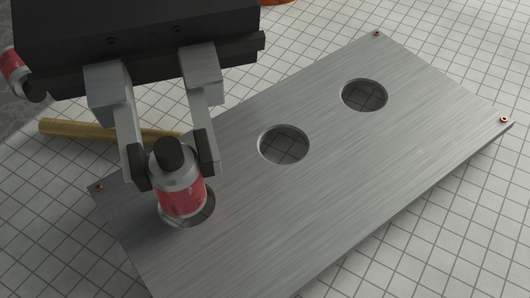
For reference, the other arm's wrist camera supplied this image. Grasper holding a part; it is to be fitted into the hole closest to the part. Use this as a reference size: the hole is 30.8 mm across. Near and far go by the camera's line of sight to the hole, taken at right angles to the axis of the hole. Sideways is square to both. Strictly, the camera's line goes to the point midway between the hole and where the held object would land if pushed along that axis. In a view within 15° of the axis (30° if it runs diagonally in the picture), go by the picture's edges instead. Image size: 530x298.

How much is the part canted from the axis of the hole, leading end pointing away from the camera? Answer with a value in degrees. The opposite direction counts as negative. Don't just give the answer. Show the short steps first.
Leading end at (184, 199)
50 mm back along its center line: (167, 148)
If it were straight, that would be at (166, 144)
The difference has a component of 3.8 px nearer to the camera
At about 1.61 px/mm, that's 3.8 / 1.61 = 2.4 mm
Its top leans asin(2.4 / 50) = 3° that way, so its leading end points further from the camera
Answer: 3
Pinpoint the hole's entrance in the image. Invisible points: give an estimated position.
(186, 203)
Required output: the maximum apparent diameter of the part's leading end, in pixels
40 px
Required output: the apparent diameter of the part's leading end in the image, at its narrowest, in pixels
34 px
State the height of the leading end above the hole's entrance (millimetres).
6.1 mm
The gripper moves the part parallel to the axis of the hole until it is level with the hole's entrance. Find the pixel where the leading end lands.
(185, 204)
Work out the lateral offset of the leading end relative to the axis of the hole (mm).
1.1 mm
